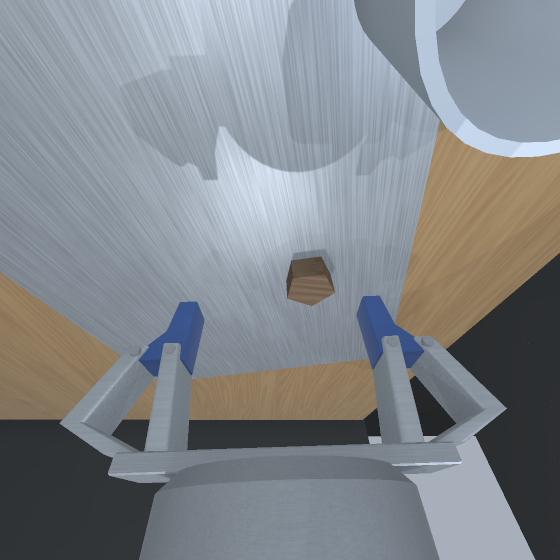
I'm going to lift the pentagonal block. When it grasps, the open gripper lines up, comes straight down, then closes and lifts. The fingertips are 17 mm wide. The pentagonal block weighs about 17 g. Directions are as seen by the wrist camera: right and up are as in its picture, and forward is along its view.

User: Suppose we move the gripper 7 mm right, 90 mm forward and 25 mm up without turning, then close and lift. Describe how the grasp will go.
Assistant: It's held firmly, and lifts cleanly.

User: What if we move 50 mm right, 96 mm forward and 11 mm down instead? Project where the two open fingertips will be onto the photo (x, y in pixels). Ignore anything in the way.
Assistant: (288, 310) and (380, 307)

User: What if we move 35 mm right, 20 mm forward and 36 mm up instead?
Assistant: (269, 248) and (406, 244)

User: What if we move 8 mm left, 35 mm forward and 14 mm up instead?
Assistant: (206, 284) and (331, 280)

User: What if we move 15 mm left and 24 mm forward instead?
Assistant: (189, 306) and (323, 302)

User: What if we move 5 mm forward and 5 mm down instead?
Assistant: (204, 319) and (356, 314)

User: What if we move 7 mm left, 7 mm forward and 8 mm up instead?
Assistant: (191, 295) and (342, 290)

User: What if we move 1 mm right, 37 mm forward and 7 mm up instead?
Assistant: (220, 294) and (344, 290)

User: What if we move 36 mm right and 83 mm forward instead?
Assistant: (272, 299) and (370, 296)
